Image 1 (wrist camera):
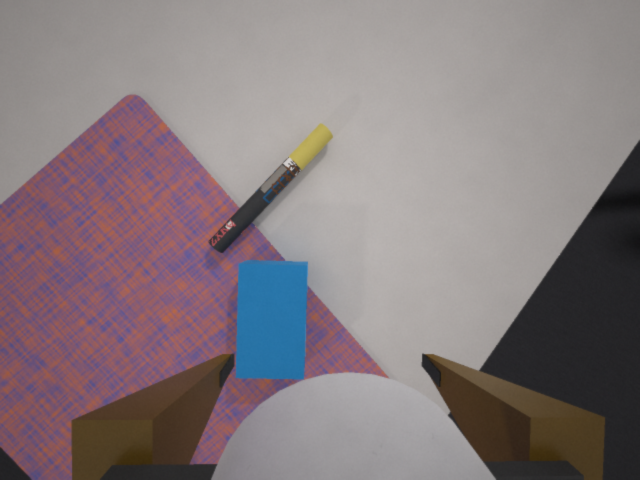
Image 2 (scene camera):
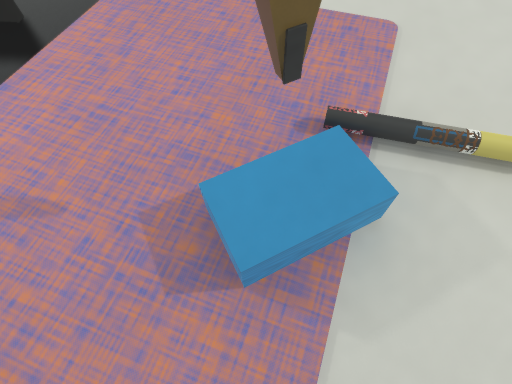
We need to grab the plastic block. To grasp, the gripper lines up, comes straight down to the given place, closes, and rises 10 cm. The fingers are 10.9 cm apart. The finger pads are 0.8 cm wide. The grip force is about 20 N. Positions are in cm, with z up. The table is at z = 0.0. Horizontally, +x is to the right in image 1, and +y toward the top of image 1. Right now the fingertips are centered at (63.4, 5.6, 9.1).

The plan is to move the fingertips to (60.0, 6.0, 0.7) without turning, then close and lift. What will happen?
It's held firmly, and lifts cleanly.

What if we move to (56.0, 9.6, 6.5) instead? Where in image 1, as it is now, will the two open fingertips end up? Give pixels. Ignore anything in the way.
(133, 283) and (298, 284)

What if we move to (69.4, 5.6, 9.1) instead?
(337, 358) and (521, 358)

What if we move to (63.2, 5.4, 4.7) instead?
(248, 335) and (395, 335)

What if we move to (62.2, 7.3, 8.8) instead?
(215, 329) and (400, 330)

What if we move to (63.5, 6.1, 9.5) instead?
(234, 354) and (426, 355)

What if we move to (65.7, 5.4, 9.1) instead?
(275, 364) and (460, 364)

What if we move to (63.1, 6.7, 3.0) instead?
(252, 311) and (388, 311)

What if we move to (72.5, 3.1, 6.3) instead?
(379, 374) and (533, 374)
